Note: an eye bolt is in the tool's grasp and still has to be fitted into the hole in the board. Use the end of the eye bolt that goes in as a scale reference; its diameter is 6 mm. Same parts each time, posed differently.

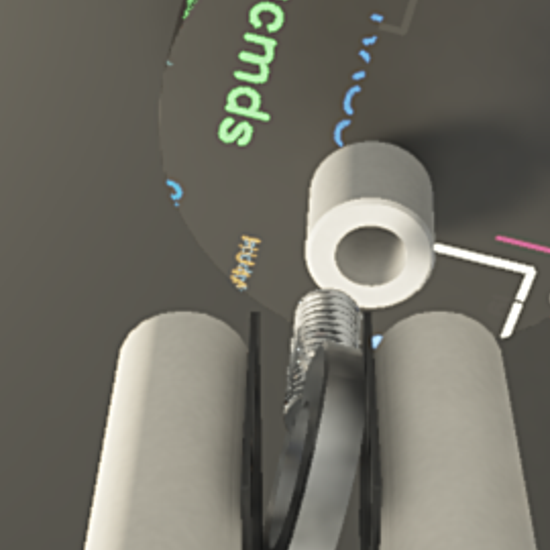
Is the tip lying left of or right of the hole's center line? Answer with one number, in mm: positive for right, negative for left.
-3.7
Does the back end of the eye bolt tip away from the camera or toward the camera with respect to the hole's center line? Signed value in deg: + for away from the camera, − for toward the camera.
3
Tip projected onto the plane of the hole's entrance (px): [331, 257]
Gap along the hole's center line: 9.3 mm

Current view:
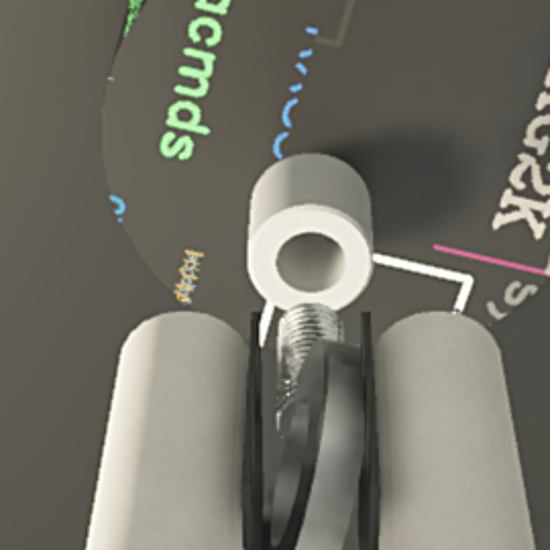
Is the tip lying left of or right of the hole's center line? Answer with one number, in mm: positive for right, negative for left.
0.0
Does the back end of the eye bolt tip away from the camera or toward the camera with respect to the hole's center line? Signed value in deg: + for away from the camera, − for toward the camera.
0
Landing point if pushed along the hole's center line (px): [310, 262]
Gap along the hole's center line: 11.9 mm

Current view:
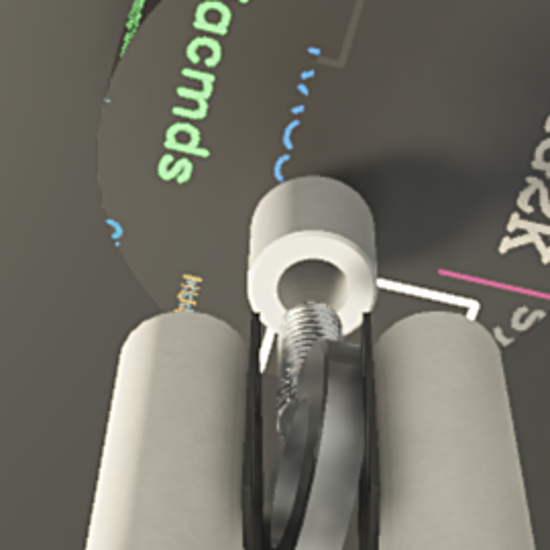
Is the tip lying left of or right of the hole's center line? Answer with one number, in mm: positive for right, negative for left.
-0.2
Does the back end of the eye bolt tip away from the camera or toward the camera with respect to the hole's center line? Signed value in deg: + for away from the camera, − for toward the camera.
0
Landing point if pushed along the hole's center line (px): [310, 290]
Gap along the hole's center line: 6.7 mm

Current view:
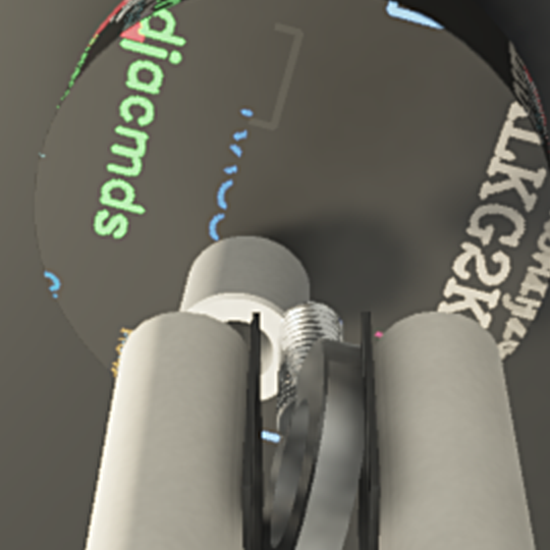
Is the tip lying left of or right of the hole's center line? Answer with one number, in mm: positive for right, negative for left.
6.4
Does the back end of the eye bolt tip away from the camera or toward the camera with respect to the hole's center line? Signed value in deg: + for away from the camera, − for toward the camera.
0
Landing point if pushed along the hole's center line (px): [313, 310]
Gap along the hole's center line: 3.0 mm

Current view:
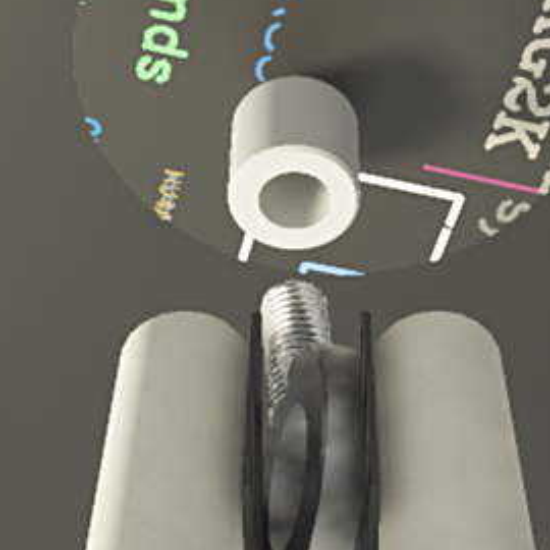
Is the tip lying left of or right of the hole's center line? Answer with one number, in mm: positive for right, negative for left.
0.1
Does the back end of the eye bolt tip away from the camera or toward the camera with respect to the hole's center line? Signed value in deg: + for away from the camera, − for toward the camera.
-2
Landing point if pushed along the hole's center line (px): [294, 232]
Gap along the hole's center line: 10.2 mm
